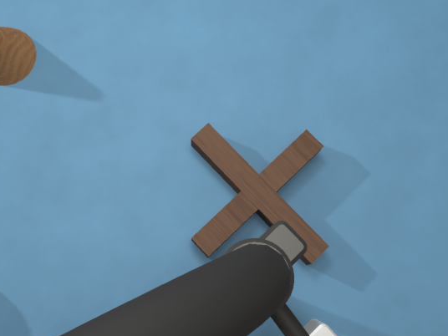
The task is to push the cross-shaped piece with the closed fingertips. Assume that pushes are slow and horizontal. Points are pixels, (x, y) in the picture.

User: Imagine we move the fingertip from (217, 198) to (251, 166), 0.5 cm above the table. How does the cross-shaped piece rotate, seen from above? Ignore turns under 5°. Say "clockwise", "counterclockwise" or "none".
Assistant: clockwise
